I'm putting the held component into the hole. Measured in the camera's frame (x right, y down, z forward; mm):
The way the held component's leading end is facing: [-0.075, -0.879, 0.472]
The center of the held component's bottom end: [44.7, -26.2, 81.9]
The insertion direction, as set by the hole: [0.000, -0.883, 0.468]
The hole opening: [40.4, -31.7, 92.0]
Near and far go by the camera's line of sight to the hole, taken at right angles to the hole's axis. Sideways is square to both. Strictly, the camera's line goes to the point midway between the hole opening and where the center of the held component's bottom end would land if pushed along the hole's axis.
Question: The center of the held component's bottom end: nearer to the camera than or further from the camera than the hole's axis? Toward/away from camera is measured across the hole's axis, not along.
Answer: nearer

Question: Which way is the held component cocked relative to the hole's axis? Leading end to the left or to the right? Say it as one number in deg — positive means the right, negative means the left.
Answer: -3.7

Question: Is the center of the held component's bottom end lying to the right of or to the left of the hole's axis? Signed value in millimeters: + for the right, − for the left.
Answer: 7.0
